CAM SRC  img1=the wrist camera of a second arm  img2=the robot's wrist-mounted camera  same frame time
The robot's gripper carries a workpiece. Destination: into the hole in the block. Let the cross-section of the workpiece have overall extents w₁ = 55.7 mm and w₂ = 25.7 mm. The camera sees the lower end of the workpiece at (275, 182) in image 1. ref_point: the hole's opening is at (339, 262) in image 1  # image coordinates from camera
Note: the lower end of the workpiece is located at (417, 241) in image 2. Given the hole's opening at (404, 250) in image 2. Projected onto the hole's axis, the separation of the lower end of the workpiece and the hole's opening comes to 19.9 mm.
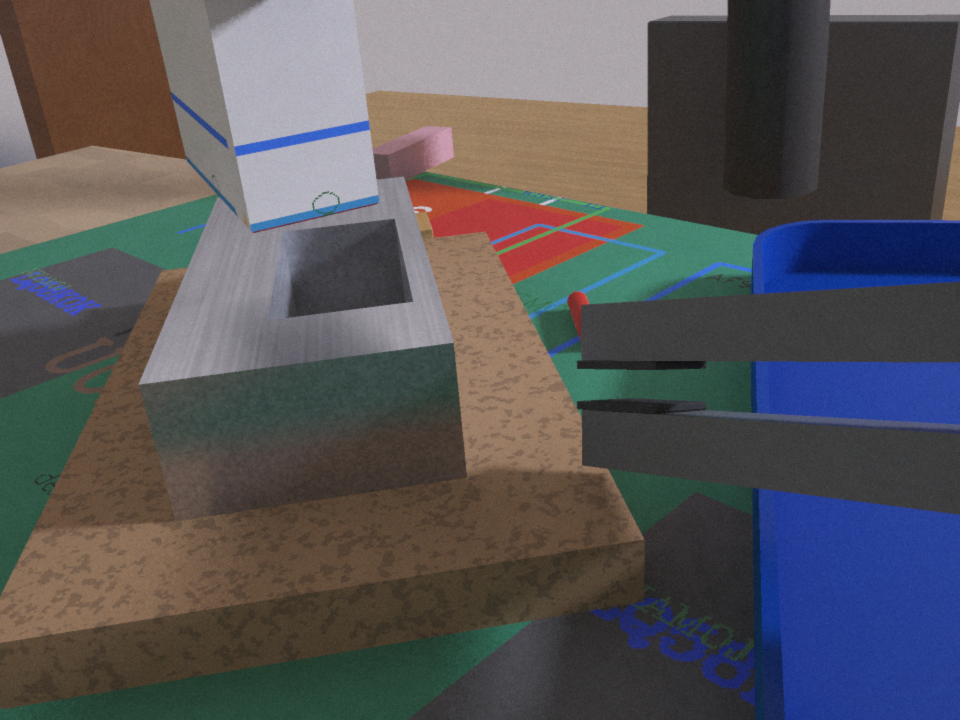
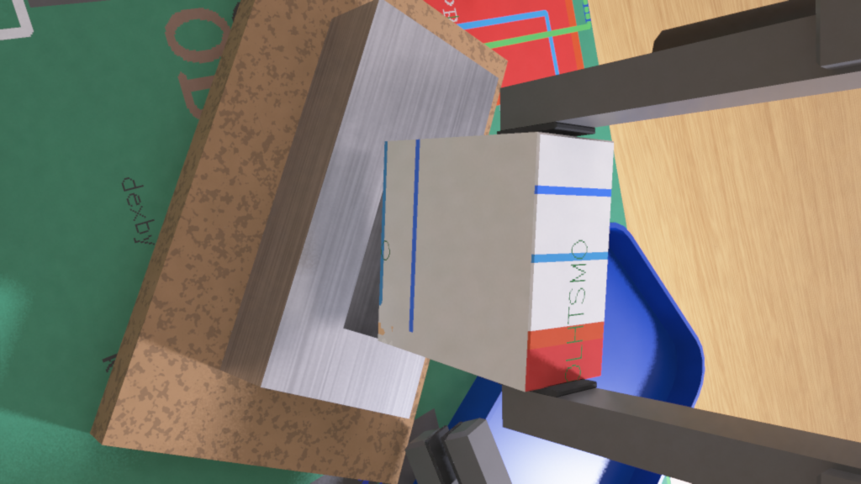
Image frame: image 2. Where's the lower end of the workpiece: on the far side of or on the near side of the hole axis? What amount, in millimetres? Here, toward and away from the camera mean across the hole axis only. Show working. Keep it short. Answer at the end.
Image 2: leading end at (417, 241), hole at (404, 250)
Image 1: leading end at (275, 182), hole at (339, 262)
Let g be the gap along the axis, d the offset away from image 2's camera, and s the offset downward in image 2
s ≈ -2.9 mm
In image 2 it looks 3.5 mm out along the axis: 0.6 g + 0.8 d + 0.01 s = 3.5
In image 1 it looks 18.9 mm out along the axis: 0.95 g + 0.08 d - 0.31 s = 18.9
Solving: g = 19.8 mm, d = -10.5 mm
Final answer: 10.5 mm to the near side

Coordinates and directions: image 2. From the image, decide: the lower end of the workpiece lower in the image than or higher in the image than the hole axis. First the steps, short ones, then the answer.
Leading end at (417, 241), hole at (404, 250)
Gap along the axis ≈ 19.9 mm
Pushed straight in, it lands at (377, 240)
Its miss has a component of 9.3 px toward the top of the picture
Scale that way ≈ 3.15 px/mm
Offset = 9.3 / 3.15 = 3.0 mm
Final answer: Higher

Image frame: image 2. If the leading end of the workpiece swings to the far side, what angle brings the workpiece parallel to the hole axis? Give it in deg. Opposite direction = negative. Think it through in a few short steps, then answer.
If it were straight, the workpiece would be seen about 38° from end-on
It's seen about 37° from end-on
Its rear end leans 38 - 37 = 1° to the near side, so its leading end points to the far side
Final answer: -1

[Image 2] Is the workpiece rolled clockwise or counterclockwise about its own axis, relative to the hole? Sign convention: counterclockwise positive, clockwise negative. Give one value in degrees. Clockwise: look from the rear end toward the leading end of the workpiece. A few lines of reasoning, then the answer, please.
Across its leading end, its midline runs from (413, 334) to (420, 146)
Matched to the hole, that would run from (388, 332) to (444, 153)
So it's rolled about 19° counterclockwise
Final answer: 19
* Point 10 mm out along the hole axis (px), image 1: (333, 220)
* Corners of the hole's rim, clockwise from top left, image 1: (282, 231), (394, 218), (413, 301), (268, 320)
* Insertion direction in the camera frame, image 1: [0.07, 0.90, 0.44]
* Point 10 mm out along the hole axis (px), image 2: (424, 251)
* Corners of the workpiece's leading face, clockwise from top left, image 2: (384, 143), (453, 149), (446, 330), (378, 338)
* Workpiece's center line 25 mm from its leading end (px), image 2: (474, 248)
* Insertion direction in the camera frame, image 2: [-0.63, -0.02, 0.78]
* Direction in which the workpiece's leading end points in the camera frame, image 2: [-0.61, -0.08, 0.79]
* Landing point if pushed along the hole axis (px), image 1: (290, 268)
